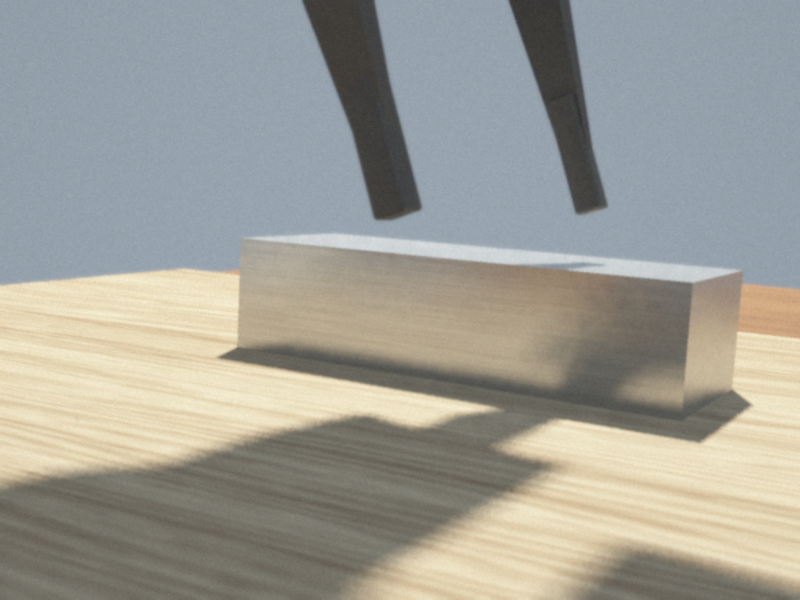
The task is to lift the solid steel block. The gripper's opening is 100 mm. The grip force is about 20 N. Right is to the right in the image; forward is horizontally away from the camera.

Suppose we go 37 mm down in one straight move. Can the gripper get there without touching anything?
No
